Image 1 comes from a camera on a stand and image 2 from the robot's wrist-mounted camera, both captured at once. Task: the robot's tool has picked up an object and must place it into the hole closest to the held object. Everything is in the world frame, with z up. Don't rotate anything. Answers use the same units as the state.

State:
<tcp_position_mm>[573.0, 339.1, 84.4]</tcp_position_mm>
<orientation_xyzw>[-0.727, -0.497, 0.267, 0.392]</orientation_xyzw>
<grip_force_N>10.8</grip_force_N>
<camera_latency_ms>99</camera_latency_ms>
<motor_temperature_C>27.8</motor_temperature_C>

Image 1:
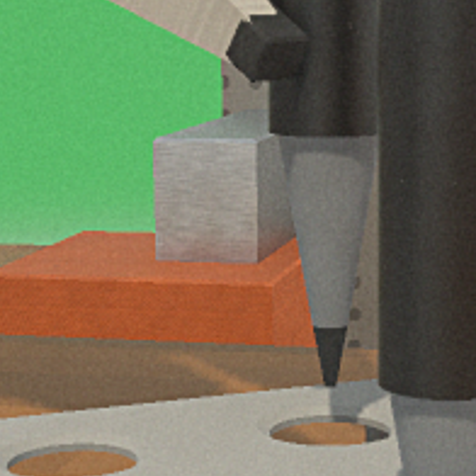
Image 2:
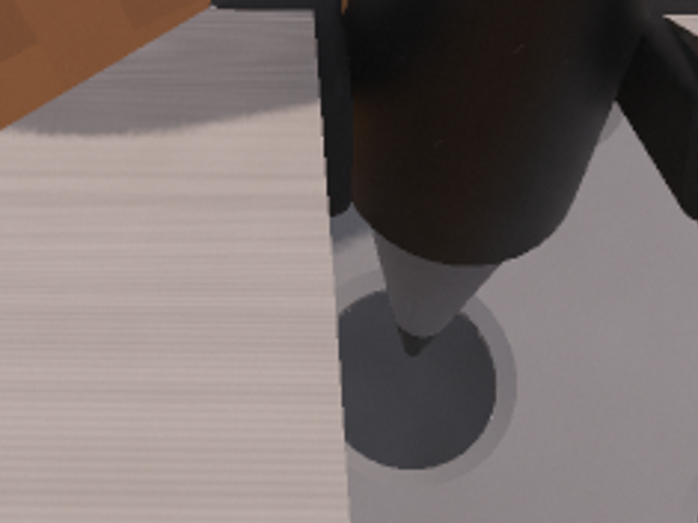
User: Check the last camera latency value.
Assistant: 99 ms
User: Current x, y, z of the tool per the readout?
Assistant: [573.0, 339.1, 84.4]
